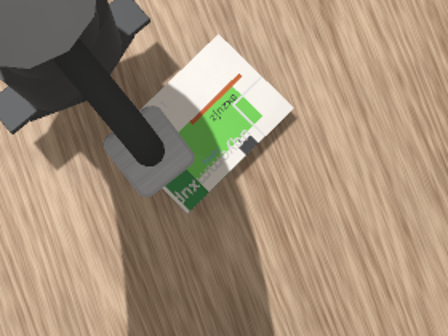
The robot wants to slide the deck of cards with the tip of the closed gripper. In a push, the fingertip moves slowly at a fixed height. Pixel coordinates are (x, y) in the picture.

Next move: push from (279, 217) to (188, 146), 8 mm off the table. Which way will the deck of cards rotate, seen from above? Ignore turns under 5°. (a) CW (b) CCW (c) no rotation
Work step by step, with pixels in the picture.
In the picture, it goes mostly left.
The center of mass is at (202, 124).
The push's line passes below the center of mass.
Pushing left, below the center of mass, turns it clockwise.
Answer: a
